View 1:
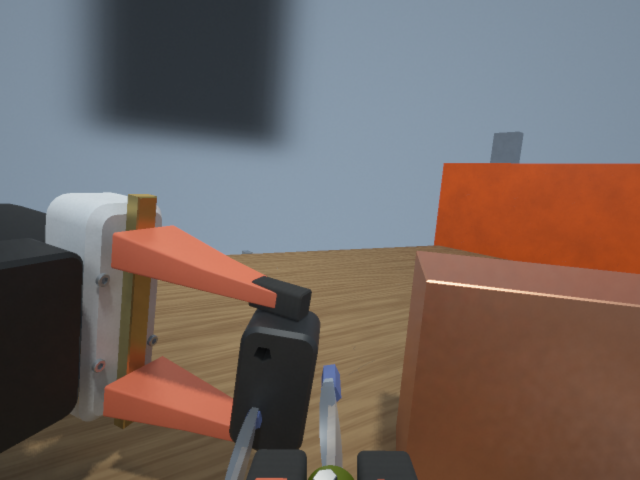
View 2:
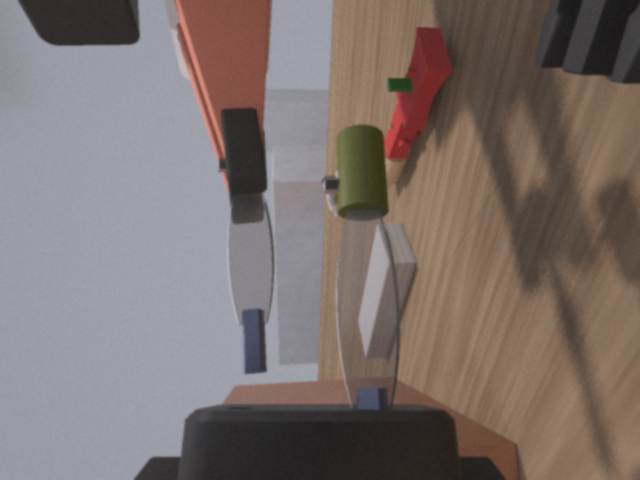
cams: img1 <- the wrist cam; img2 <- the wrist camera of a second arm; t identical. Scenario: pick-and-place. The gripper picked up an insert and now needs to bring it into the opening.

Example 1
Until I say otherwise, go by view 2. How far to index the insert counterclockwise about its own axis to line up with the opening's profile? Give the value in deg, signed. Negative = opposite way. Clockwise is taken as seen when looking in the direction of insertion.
-17
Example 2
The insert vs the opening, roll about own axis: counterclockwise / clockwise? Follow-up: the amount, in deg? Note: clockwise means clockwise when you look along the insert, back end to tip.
17° counterclockwise
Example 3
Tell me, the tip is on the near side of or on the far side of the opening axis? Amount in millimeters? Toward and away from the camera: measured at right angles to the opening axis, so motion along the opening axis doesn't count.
20.0 mm to the far side
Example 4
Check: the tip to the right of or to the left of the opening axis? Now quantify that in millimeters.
1.9 mm right
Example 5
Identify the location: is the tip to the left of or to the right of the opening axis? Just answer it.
Right
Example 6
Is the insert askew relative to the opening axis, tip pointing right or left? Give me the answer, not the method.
Right
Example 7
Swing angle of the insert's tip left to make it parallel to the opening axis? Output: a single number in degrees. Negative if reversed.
5
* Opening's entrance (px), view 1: (262, 354)
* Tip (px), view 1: (330, 371)
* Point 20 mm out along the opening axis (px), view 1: (247, 394)
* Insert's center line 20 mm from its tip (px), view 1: (330, 410)
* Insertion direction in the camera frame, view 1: [0.04, -0.19, 0.98]
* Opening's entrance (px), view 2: (241, 408)
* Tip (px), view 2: (254, 373)
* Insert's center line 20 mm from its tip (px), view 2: (251, 282)
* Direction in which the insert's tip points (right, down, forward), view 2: [0.09, 0.93, -0.35]
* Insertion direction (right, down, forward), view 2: [0.00, 0.94, -0.35]
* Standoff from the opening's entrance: 5.8 mm
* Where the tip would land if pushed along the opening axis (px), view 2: (252, 402)
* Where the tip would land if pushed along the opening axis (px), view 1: (330, 361)
